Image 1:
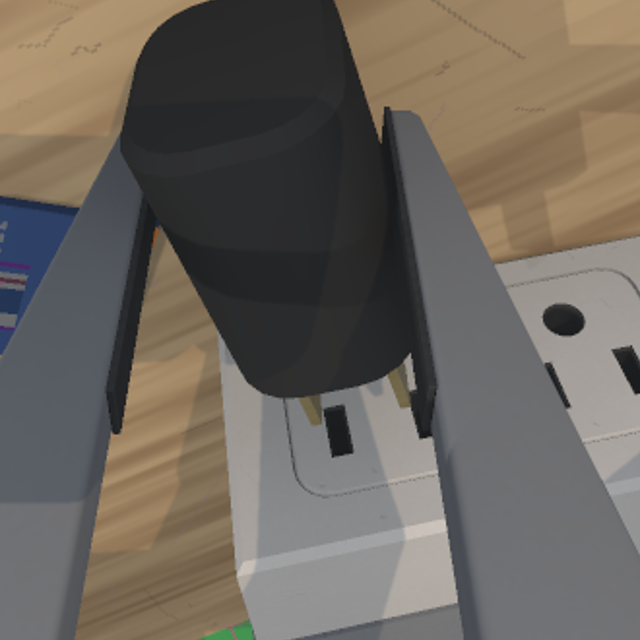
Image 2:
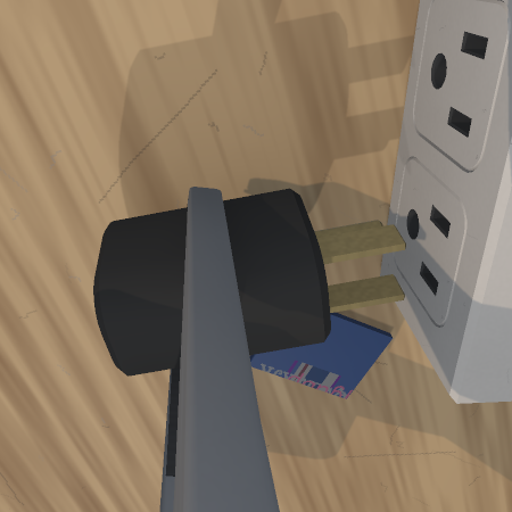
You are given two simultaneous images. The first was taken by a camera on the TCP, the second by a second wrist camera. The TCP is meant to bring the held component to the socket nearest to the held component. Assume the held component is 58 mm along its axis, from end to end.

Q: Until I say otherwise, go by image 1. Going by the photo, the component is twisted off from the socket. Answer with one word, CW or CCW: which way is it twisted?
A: CW
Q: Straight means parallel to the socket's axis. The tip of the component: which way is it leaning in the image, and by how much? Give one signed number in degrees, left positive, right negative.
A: -10°
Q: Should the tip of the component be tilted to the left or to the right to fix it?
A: The tip should be tilted to the left.
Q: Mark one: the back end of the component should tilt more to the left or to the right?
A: right
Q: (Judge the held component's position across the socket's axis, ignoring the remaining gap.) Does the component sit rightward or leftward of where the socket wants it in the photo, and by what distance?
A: Leftward, 2.0 mm
